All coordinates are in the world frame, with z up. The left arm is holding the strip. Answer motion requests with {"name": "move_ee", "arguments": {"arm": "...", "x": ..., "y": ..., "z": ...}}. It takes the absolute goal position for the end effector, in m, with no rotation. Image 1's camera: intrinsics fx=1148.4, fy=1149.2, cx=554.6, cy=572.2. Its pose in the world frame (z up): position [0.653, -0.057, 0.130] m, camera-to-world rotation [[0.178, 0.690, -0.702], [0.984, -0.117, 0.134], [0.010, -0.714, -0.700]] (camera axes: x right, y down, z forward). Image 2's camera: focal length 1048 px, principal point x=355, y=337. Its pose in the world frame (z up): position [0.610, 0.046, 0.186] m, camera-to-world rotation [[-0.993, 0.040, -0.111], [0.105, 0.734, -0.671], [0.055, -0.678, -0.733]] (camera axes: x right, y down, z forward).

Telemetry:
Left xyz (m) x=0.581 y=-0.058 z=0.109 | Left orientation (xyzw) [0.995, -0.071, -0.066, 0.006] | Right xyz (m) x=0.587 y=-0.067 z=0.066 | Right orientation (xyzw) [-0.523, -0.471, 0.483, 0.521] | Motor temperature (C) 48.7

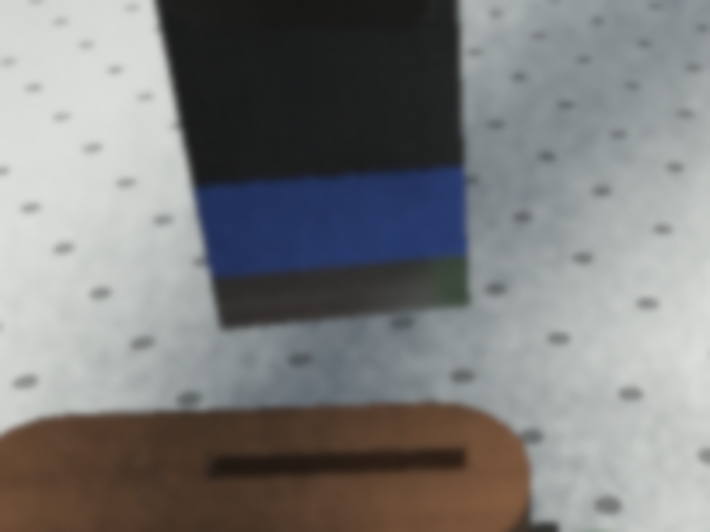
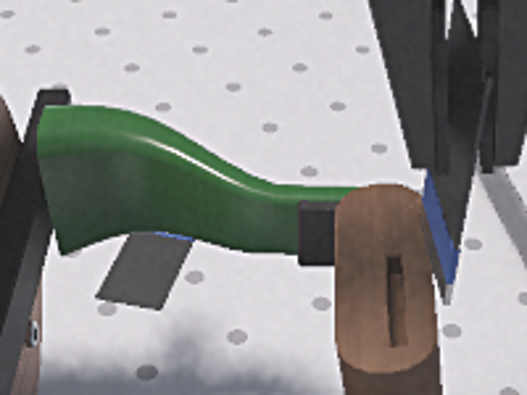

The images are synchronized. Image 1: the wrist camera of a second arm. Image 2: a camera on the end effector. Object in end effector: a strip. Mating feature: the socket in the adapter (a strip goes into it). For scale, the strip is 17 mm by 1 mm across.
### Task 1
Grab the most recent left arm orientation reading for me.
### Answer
[0.995, -0.071, -0.066, 0.006]
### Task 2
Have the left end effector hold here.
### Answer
{"name": "move_ee", "arguments": {"arm": "left", "x": 0.581, "y": -0.058, "z": 0.109}}
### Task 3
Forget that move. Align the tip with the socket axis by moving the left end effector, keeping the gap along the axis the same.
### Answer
{"name": "move_ee", "arguments": {"arm": "left", "x": 0.587, "y": -0.060, "z": 0.108}}
